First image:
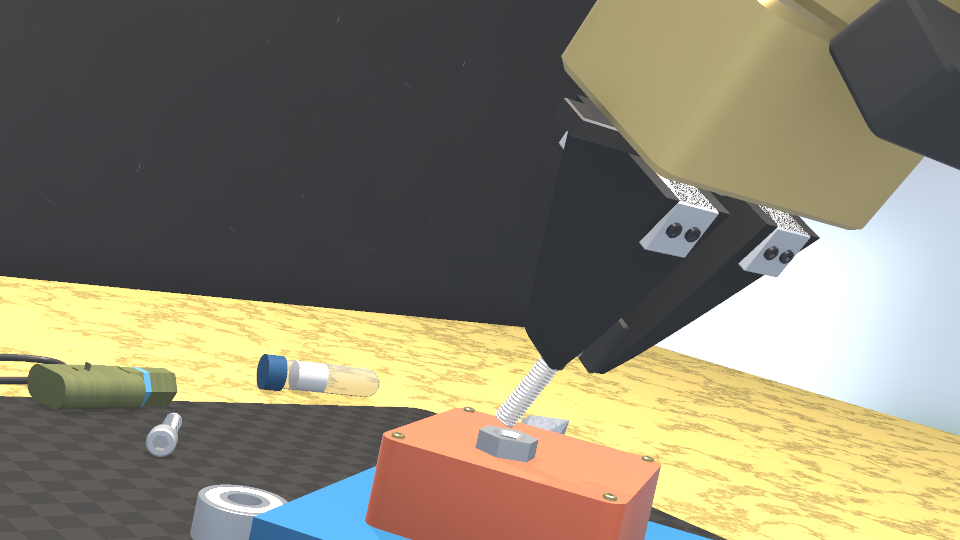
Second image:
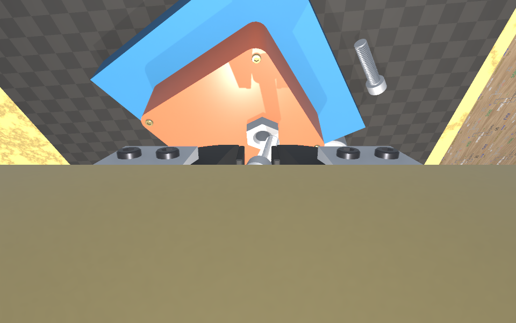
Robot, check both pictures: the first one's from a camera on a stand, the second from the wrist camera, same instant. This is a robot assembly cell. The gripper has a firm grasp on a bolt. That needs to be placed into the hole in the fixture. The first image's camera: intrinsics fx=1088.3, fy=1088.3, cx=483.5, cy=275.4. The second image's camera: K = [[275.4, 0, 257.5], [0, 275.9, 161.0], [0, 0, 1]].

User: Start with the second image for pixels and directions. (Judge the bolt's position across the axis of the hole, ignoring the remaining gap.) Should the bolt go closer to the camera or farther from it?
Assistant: Farther

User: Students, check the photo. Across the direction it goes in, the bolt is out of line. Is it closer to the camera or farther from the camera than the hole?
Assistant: Closer
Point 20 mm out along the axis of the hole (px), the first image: (521, 377)
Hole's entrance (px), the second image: (262, 137)
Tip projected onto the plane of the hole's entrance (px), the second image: (272, 135)
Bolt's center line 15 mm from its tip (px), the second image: (267, 152)
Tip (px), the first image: (503, 420)
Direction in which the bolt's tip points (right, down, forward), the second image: [0.23, -0.43, 0.87]
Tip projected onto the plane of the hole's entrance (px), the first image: (500, 435)

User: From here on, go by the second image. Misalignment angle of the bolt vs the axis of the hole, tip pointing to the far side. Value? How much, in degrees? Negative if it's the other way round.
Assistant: 23
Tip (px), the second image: (273, 141)
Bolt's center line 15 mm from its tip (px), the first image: (531, 386)
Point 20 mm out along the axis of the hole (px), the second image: (263, 163)
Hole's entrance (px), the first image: (509, 434)

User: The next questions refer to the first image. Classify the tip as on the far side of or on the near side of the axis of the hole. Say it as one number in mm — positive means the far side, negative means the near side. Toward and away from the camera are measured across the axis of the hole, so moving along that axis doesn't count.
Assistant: -5.5
